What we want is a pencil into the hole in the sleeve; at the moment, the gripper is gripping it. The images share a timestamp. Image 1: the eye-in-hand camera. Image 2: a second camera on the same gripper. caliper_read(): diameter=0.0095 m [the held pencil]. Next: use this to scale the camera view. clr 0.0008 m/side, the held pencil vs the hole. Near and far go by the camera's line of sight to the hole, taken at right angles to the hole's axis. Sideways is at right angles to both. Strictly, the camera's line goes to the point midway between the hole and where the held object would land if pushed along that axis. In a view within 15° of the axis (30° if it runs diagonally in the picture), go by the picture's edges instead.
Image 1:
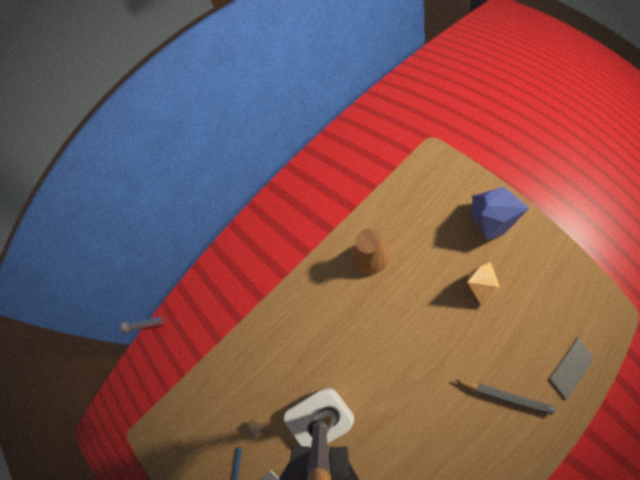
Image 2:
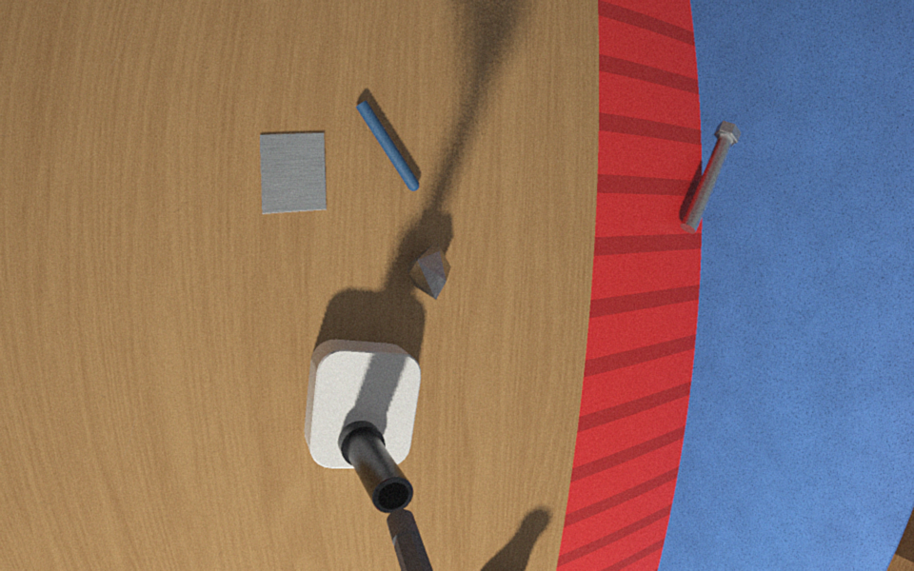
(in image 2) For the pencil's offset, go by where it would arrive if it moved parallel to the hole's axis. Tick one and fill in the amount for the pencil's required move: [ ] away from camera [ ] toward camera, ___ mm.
Toward camera, 4.7 mm
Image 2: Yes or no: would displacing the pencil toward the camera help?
Yes
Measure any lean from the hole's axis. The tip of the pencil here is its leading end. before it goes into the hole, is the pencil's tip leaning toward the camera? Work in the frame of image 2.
yes
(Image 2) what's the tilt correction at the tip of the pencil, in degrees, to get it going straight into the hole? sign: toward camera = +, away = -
-8°
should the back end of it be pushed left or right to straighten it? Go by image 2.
right
